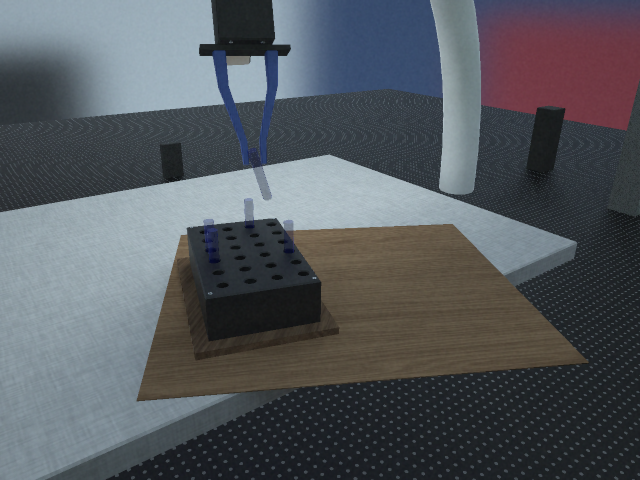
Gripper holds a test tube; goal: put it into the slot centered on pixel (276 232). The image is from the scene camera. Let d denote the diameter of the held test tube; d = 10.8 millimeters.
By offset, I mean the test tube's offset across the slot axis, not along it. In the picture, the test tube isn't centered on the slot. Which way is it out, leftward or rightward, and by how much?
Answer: Leftward, 9.6 mm
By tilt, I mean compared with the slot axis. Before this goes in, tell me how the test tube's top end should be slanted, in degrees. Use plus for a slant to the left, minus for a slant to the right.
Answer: -14°
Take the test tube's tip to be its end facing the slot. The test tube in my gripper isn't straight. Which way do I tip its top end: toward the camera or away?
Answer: Away from the camera.
